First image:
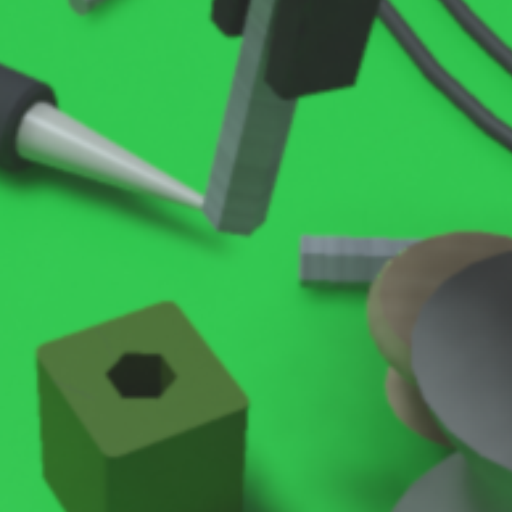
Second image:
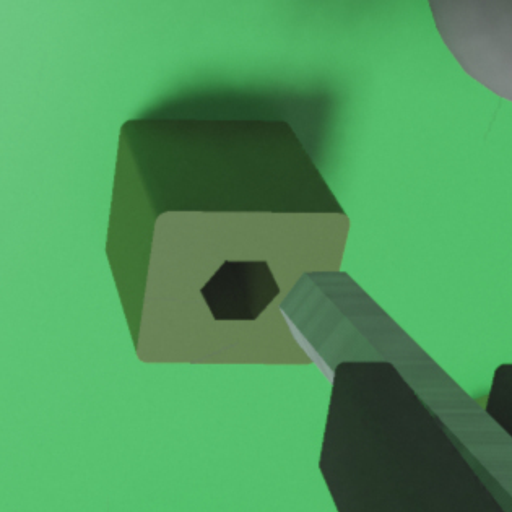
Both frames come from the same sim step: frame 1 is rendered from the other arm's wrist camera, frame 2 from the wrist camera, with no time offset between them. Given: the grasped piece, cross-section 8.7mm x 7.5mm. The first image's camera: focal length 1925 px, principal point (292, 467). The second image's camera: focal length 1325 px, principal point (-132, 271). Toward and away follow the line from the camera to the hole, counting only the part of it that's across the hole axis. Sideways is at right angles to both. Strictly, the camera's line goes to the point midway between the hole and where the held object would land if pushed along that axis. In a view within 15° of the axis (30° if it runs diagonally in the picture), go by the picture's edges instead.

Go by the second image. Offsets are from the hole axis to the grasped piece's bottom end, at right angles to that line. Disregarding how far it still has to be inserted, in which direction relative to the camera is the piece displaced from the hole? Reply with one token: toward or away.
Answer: toward
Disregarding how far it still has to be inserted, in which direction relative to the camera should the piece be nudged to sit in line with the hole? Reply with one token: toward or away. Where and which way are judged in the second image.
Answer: away
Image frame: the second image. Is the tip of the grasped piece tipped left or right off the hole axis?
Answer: left
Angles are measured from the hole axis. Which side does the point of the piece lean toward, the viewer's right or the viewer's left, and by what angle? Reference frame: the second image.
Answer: The viewer's left, 7°
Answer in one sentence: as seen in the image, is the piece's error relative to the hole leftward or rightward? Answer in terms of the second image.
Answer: Its error is rightward.
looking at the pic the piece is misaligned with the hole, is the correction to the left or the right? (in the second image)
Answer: to the left
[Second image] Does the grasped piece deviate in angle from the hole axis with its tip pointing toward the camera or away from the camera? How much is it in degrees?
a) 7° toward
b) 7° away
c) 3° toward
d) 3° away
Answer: b
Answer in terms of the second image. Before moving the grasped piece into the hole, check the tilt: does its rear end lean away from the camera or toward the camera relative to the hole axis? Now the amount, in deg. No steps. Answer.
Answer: 7° toward
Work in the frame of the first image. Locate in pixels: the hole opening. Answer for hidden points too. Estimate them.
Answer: (141, 375)
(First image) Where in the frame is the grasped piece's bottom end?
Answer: (232, 218)
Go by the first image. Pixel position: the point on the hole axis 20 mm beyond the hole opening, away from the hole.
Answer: (141, 268)
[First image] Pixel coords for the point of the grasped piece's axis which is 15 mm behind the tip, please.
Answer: (256, 126)
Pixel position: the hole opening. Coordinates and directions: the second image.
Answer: (240, 290)
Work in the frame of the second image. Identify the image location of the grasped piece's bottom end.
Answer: (318, 303)
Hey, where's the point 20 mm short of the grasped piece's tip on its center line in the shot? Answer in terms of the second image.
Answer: (397, 391)
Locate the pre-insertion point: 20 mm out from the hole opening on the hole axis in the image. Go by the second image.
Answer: (283, 386)
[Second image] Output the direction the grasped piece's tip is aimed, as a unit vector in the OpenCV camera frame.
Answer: [-0.04, -0.37, 0.93]
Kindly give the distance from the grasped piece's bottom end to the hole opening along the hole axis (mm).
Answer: 23.7
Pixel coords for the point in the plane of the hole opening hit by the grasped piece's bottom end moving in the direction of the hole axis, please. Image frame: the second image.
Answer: (260, 196)
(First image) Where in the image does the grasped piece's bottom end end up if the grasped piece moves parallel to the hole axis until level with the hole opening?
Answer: (226, 346)
